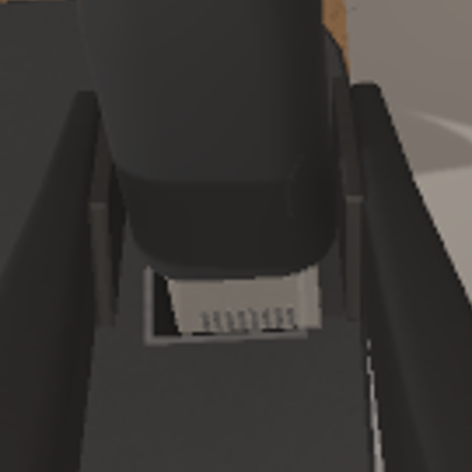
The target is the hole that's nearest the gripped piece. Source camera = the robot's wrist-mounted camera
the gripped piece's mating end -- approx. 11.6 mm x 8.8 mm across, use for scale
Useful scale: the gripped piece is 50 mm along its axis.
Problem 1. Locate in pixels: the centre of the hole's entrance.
[225, 294]

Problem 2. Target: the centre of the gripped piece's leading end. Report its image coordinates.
[249, 294]

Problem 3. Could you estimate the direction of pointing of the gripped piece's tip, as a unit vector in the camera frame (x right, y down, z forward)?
[0.08, 0.60, 0.80]

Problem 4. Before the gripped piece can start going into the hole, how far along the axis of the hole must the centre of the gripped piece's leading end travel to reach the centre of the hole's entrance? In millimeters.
1.1 mm

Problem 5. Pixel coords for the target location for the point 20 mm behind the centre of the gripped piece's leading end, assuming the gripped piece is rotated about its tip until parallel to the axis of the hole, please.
[229, 171]

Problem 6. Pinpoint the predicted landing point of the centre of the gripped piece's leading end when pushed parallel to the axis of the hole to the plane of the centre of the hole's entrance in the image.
[250, 300]

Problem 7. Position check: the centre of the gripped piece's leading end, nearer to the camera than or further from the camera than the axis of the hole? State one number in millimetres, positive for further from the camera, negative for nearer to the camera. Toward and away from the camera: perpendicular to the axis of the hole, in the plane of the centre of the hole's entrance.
-0.9

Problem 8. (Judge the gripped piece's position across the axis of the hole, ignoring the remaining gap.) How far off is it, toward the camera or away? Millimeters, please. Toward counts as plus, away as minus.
+0.9 mm

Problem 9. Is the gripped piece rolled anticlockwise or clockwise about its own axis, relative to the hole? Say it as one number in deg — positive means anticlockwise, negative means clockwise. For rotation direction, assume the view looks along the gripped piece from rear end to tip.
0

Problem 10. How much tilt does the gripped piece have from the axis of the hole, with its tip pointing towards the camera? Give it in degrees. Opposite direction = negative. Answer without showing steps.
0

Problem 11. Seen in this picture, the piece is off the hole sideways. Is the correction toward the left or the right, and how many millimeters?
Toward the left, 2.0 mm

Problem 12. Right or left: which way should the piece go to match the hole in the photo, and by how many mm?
Left, 2.0 mm

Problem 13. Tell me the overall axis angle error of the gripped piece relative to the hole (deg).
0°
